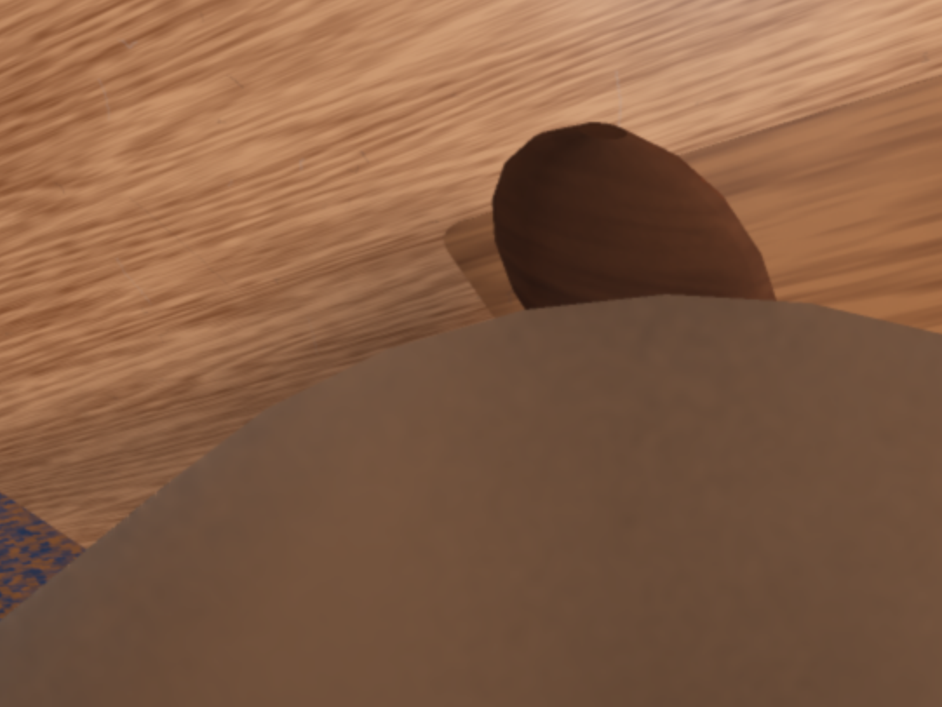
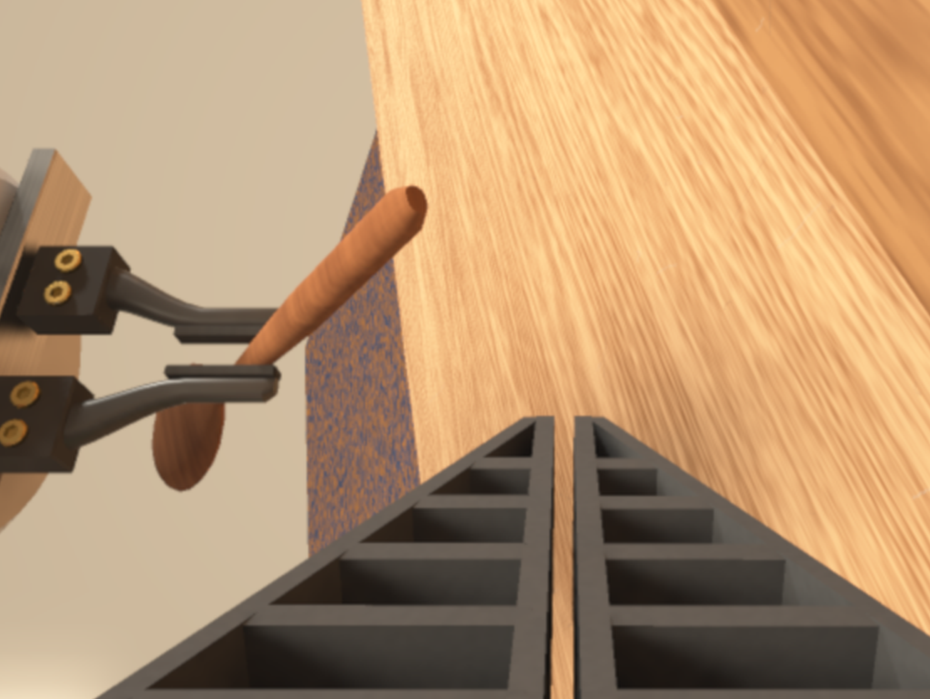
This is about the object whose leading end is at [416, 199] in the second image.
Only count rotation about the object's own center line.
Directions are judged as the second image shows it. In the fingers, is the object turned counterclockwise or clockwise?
counterclockwise
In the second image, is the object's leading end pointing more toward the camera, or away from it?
toward
